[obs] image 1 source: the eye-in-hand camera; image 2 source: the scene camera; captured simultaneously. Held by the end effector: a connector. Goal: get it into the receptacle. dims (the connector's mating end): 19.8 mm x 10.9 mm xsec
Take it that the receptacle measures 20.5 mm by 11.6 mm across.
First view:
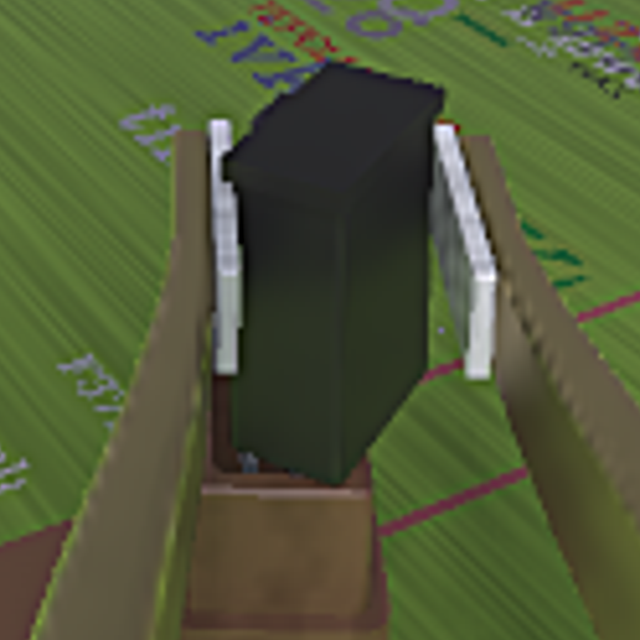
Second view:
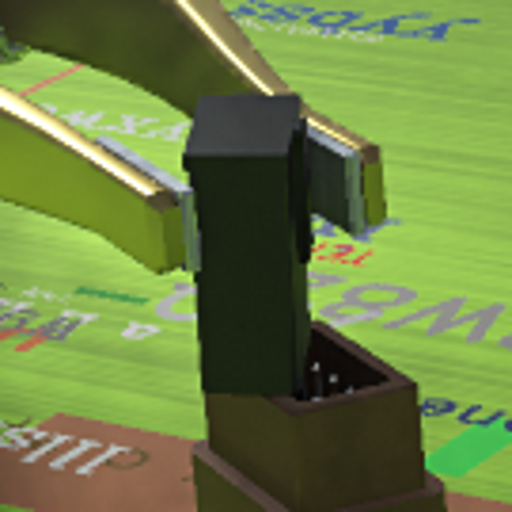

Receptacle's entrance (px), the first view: (273, 399)
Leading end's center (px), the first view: (331, 408)
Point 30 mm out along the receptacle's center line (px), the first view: (284, 98)
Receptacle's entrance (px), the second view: (306, 364)
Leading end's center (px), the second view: (257, 362)
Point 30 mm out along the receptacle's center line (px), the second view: (283, 108)
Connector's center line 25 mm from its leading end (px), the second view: (244, 149)
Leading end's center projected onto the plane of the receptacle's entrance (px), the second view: (257, 368)
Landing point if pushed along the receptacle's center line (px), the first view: (331, 414)
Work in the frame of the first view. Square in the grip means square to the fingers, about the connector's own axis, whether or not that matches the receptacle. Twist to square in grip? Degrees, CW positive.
-30°
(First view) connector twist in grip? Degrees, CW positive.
+30°
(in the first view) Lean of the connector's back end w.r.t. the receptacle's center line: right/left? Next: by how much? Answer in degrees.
Left, 1°
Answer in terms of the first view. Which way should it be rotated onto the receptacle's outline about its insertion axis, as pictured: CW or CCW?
CCW
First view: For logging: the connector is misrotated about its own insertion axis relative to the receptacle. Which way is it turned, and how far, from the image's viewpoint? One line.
clockwise 30 degrees
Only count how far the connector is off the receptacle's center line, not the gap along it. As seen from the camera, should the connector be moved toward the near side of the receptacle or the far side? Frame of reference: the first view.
far
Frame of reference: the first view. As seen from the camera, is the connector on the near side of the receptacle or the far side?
near
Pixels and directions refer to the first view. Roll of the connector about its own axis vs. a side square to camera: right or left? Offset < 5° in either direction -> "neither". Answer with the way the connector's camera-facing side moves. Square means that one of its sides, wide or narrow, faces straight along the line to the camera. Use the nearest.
Left
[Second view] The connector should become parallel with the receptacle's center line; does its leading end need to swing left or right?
Right
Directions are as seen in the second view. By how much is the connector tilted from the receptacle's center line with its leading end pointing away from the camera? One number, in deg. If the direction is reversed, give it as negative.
0
